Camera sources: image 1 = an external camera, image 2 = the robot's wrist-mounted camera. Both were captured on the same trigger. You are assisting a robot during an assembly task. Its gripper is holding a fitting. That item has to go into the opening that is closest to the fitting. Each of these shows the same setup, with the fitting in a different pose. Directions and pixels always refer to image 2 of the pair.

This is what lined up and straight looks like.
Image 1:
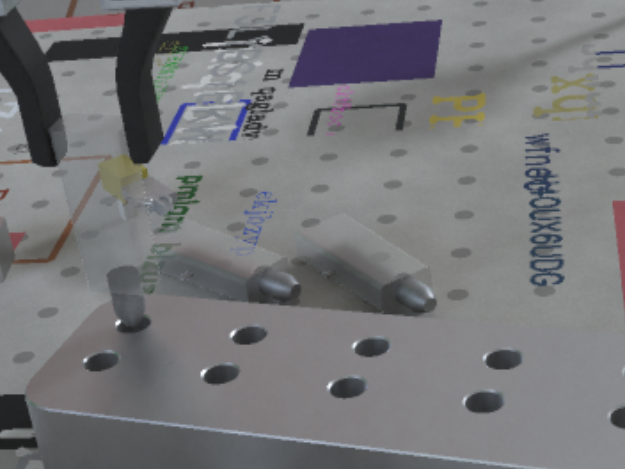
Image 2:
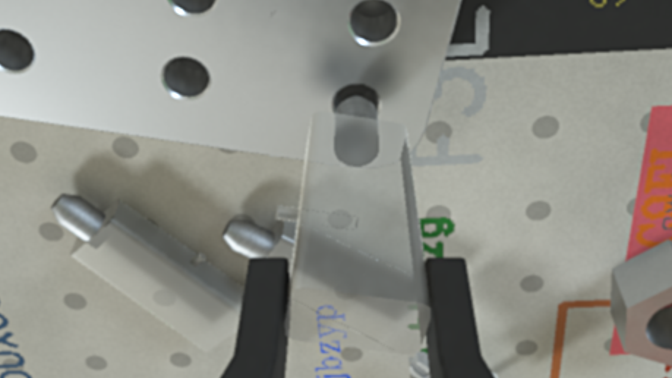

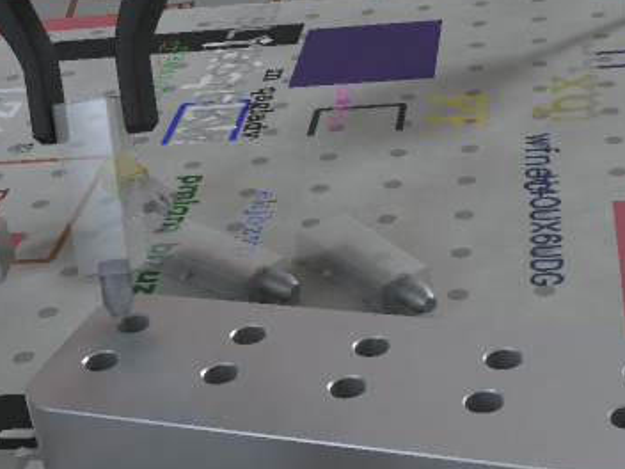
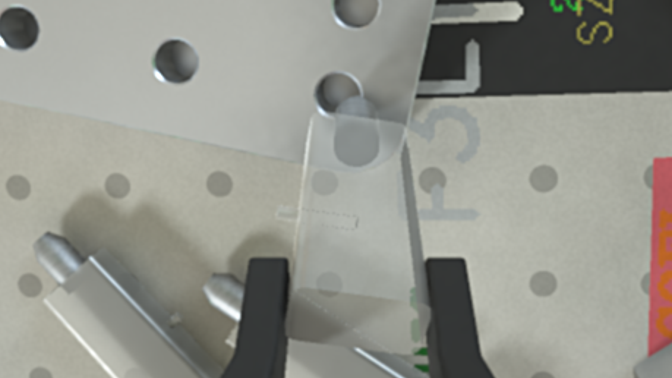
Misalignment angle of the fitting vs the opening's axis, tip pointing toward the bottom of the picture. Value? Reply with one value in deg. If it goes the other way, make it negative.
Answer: -23
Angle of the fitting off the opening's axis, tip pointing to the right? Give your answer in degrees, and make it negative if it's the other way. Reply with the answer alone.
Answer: -5
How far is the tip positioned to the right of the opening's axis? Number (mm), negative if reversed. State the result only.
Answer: 3
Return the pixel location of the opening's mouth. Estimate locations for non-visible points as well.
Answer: (338, 95)
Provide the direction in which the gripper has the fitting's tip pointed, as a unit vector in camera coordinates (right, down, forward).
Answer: [0.01, -0.56, 0.83]
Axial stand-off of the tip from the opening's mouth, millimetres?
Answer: 1 mm

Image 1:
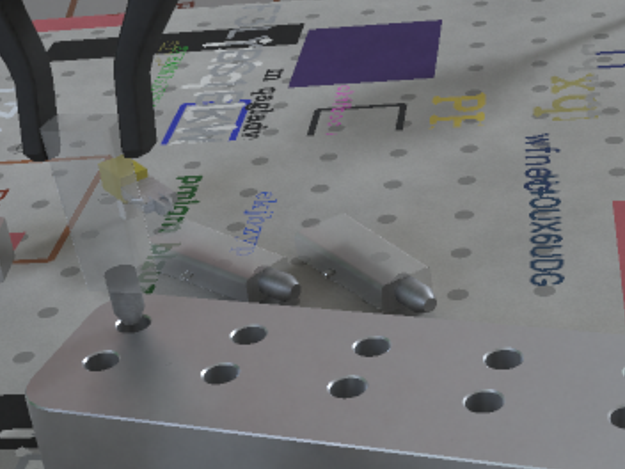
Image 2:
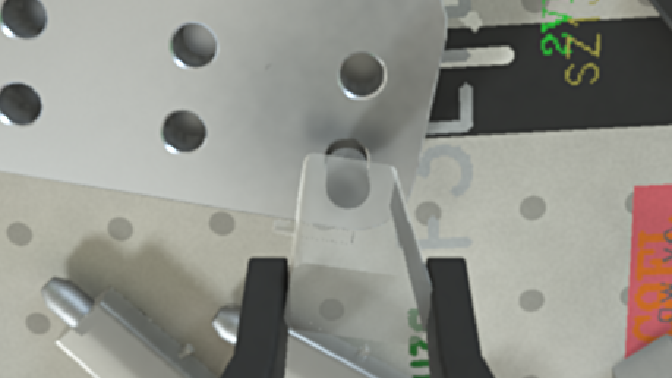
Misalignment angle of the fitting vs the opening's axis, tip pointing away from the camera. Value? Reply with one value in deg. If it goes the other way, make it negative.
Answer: 0
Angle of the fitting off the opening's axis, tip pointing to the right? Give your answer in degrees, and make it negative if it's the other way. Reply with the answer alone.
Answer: -2
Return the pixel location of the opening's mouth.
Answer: (346, 160)
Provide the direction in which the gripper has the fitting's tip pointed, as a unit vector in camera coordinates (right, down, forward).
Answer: [-0.02, -0.32, 0.95]
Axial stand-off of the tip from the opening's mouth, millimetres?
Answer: 1 mm
